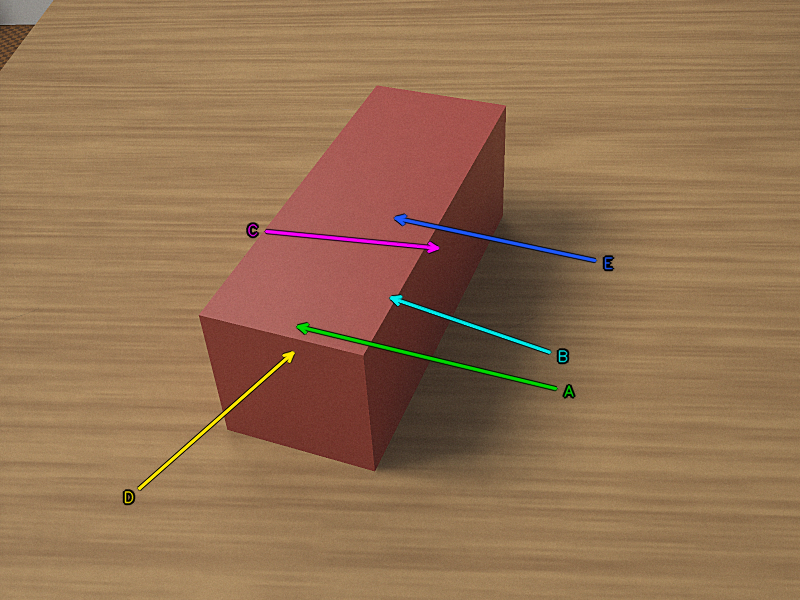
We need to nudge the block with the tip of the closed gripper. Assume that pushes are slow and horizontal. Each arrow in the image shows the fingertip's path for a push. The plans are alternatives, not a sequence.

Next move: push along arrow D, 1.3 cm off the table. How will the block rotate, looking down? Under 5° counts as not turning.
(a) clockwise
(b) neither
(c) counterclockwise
b

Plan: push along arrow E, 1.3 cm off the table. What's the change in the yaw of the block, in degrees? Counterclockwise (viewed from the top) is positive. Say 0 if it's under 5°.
35
